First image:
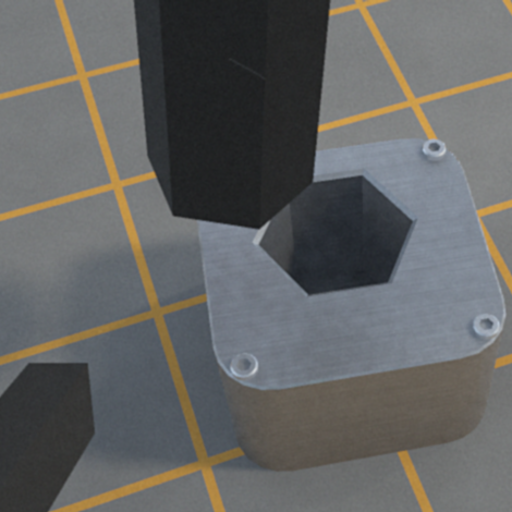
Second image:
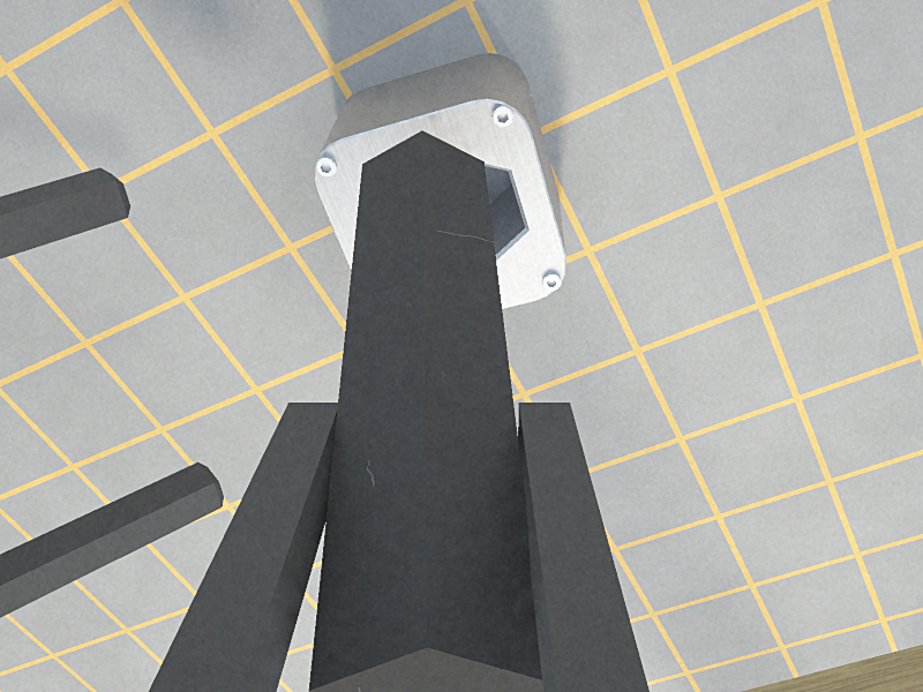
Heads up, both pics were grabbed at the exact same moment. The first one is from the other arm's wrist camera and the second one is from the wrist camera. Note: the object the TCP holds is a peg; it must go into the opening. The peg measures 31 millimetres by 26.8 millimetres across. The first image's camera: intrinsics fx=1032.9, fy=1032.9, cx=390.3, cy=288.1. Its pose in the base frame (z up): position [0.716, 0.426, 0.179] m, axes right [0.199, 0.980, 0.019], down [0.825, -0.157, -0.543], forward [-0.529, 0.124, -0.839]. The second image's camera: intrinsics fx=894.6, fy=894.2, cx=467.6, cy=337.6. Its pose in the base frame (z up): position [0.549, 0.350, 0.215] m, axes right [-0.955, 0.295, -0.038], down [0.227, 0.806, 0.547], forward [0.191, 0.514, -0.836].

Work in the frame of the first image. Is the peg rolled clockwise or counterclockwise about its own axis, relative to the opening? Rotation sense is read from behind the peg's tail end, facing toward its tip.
Clockwise
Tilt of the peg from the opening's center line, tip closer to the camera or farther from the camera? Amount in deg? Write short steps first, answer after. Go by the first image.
If it were straight, the peg would be seen about 40° from end-on
It's seen about 43° from end-on
Its tail end leans 43 - 40 = 3° farther from the camera, so its tip points closer to the camera
Answer: 3° closer
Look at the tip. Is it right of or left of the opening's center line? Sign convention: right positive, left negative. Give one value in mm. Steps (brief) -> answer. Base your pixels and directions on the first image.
Tip at (230,168), opening at (336,229)
Gap along the axis ≈ 26.9 mm
Pushed straight in, it lands at (244,251)
Its miss has a component of 93.1 px left
Scale that way ≈ 4.8 px/mm
Offset = 93.1 / 4.8 = 19.4 mm
Answer: -19.4
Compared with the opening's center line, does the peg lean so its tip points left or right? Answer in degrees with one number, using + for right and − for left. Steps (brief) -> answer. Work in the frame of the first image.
Tip at (230,168)
30 mm back along its center line: (230,41)
If it were straight, that would be at (209,49)
The difference has a component of 21.5 px right
At about 6.23 px/mm, that's 21.5 / 6.23 = 3.5 mm
Its tail end leans asin(3.5 / 30) = 7° that way, so its tip points left
Answer: -7
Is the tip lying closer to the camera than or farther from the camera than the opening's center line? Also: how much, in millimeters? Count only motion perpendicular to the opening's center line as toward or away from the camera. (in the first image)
3.3 mm closer
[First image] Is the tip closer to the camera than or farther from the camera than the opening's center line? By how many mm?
3.3 mm closer
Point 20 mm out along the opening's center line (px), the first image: (333,169)
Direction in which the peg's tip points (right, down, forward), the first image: [-0.12, 0.60, 0.79]
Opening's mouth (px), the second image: (463,215)
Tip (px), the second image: (424,193)
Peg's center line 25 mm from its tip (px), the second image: (425,255)
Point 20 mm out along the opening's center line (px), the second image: (460,251)
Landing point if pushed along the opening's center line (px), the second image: (432,149)
